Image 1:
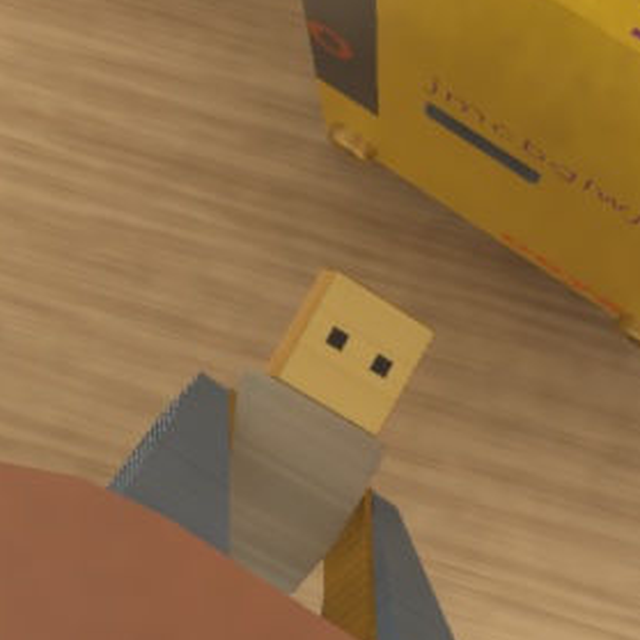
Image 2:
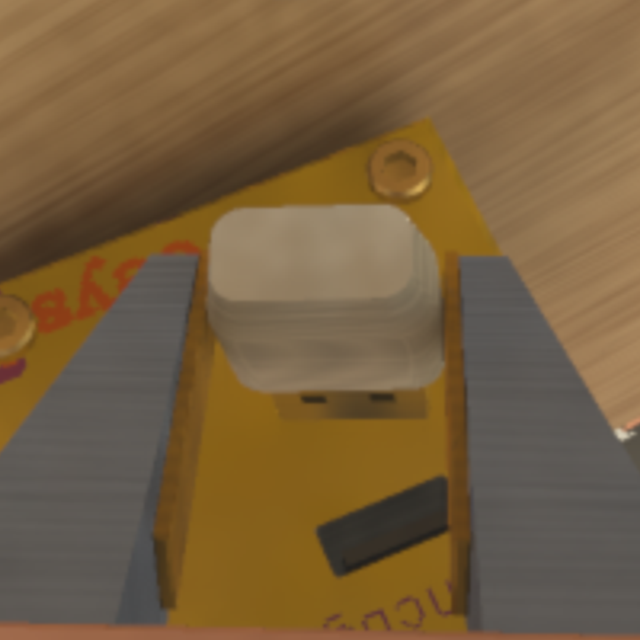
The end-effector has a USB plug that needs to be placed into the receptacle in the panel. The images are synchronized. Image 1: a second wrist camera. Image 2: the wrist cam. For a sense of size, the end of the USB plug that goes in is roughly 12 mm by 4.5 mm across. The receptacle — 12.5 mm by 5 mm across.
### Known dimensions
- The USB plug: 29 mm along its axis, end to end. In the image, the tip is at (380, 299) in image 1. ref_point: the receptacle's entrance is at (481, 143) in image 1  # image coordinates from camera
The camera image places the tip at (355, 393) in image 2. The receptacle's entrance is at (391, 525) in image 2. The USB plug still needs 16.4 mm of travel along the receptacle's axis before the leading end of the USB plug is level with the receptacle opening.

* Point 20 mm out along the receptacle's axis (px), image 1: (357, 324)
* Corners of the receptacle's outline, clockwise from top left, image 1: (425, 99), (542, 175), (535, 186), (423, 113)
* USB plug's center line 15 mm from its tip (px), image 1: (303, 433)
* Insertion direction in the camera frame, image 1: [0.56, -0.83, -0.04]
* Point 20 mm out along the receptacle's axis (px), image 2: (385, 442)
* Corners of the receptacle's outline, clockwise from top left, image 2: (313, 527), (445, 472), (469, 523), (335, 579)
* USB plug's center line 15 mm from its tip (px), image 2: (334, 328)
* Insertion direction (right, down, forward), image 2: [0.07, 0.47, 0.88]
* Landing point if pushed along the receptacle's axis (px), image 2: (363, 464)
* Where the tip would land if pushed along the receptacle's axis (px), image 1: (476, 158)
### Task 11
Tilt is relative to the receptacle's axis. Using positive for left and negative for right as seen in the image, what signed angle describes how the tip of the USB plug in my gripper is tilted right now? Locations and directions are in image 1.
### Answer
5°
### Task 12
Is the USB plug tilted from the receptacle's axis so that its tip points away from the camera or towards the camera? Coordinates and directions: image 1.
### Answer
Away
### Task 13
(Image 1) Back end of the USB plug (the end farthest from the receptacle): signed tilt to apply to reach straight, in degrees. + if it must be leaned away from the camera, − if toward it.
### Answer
3°
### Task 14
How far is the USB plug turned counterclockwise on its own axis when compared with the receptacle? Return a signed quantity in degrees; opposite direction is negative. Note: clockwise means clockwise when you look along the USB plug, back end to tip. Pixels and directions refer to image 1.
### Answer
-24
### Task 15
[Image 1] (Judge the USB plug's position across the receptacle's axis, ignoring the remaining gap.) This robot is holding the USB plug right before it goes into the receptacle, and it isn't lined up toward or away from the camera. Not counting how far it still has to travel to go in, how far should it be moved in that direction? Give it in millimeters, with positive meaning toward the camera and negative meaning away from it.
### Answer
+6.0 mm
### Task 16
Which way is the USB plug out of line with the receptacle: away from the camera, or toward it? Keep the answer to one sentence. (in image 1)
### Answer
It is out of line away from the camera.
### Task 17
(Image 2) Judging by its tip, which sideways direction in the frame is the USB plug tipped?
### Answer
Right
